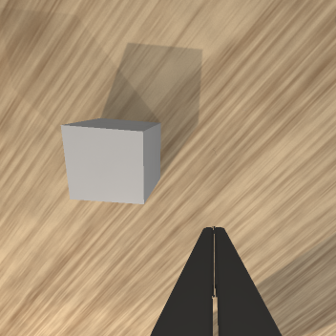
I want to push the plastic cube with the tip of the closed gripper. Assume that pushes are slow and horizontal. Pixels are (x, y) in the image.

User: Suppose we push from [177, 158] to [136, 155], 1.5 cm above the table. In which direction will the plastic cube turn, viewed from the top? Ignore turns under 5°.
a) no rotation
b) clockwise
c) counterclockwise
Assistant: a
